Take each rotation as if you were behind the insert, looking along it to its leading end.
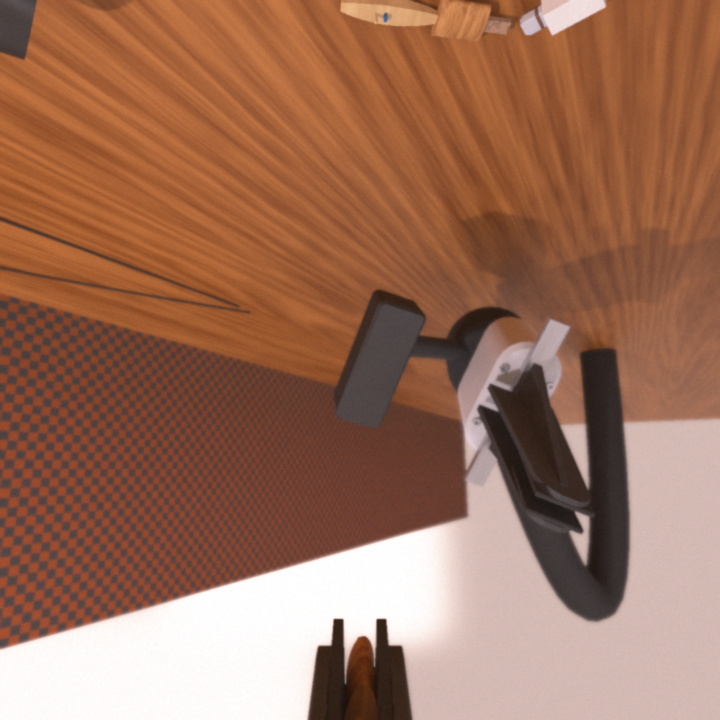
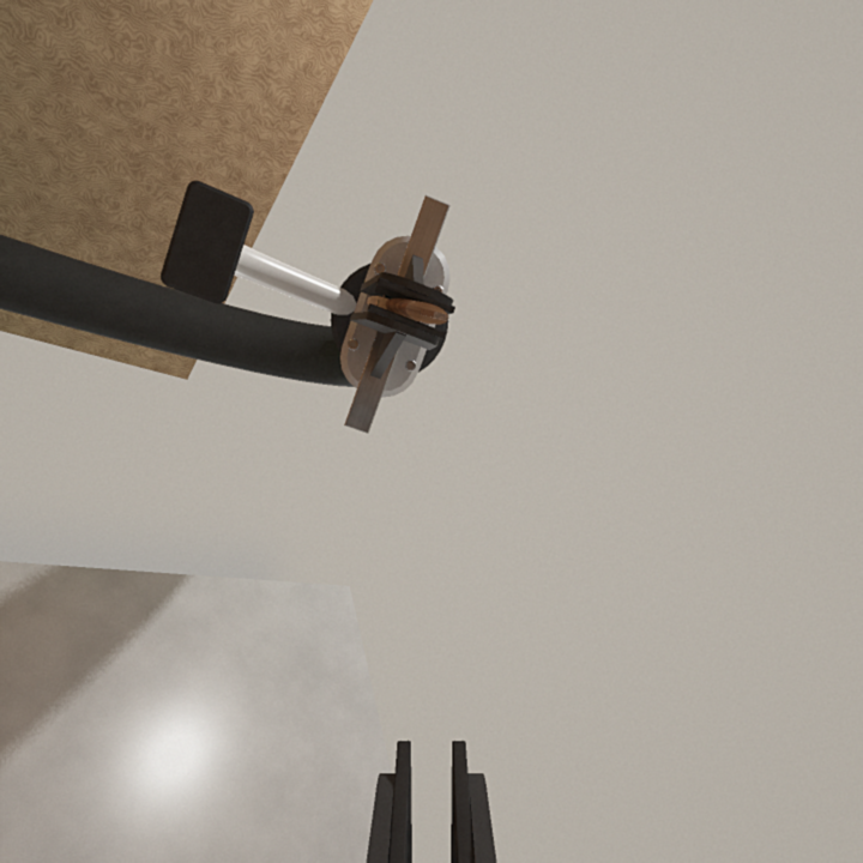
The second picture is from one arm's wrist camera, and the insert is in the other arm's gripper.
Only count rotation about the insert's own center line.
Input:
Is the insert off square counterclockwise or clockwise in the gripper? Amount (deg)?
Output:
clockwise, 6.9 deg
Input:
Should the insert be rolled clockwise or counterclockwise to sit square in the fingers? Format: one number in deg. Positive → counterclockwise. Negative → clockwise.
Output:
6.9
